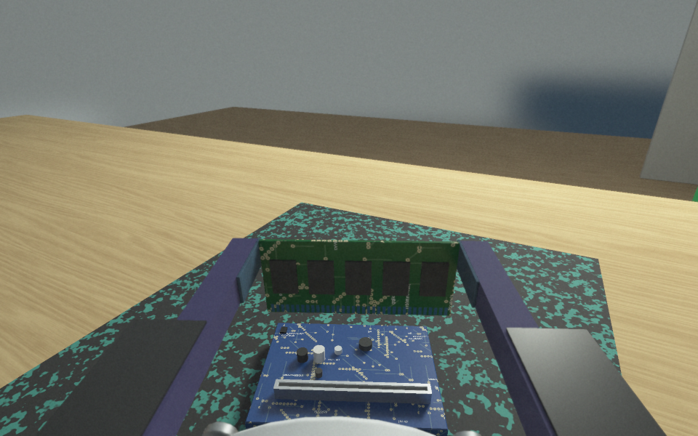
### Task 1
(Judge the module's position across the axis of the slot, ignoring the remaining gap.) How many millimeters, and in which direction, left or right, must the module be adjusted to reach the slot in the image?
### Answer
2.8 mm, left
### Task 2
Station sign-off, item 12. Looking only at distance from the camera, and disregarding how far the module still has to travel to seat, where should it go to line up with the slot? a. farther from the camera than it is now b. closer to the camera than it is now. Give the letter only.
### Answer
a
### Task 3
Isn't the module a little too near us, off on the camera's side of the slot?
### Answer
Yes
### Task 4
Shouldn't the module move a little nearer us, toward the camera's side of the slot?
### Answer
No
